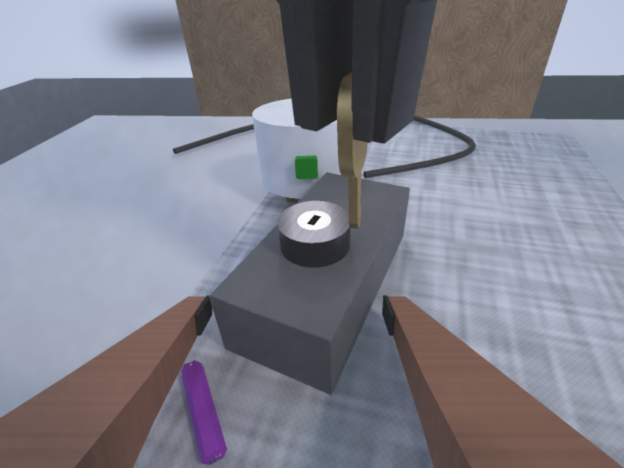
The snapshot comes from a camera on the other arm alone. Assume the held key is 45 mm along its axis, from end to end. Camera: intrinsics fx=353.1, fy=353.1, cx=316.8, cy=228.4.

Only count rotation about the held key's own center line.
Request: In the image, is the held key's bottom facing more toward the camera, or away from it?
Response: Away

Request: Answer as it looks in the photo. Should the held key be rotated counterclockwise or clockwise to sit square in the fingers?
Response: Clockwise

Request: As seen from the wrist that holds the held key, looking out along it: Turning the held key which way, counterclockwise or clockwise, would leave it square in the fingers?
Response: Clockwise
